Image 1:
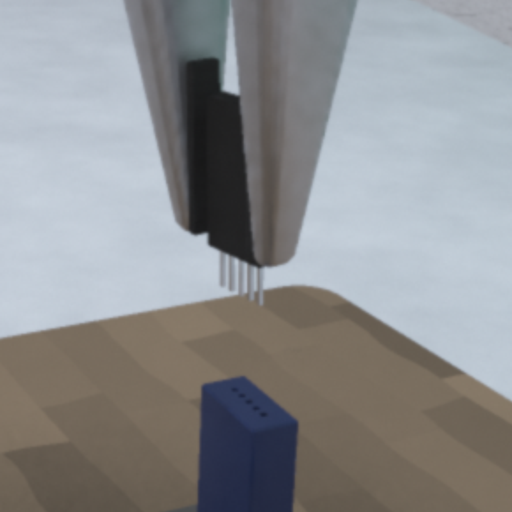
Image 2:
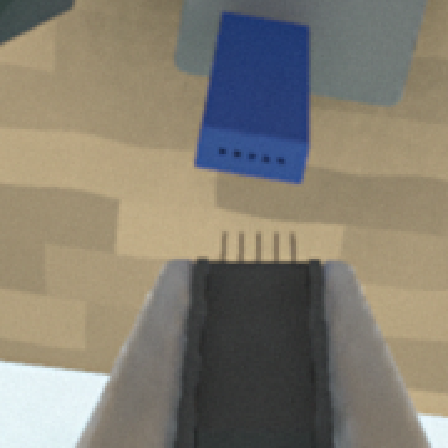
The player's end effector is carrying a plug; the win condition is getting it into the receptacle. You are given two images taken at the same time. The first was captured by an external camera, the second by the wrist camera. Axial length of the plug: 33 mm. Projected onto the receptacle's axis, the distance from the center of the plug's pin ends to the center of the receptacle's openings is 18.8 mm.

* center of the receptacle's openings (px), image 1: (248, 401)
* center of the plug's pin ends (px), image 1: (241, 295)
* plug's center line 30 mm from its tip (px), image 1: (240, 117)
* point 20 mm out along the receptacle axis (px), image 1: (254, 291)
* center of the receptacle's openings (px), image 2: (251, 156)
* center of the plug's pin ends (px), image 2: (258, 234)
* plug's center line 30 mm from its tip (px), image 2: (255, 419)
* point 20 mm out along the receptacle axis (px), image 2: (243, 244)
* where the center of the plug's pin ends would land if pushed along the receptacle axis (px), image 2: (264, 152)
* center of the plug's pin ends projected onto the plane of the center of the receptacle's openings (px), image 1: (236, 397)

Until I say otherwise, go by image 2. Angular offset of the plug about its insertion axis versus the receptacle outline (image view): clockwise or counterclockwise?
counterclockwise

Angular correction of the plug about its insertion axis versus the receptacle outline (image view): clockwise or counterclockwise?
clockwise

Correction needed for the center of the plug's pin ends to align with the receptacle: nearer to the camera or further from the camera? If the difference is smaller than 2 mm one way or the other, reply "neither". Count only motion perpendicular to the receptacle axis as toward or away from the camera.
neither

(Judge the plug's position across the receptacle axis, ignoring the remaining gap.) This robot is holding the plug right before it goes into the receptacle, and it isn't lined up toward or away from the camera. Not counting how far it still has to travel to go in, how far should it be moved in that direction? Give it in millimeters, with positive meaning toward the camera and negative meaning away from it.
-1.0 mm

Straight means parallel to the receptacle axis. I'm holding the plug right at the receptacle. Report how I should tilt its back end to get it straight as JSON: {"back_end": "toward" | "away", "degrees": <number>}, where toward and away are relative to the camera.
{"back_end": "away", "degrees": 2}

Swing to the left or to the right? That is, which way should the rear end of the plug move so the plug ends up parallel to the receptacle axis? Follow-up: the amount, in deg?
left, 2°

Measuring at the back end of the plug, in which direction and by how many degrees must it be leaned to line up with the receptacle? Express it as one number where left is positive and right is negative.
+2°

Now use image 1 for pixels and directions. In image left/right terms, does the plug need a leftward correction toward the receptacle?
No
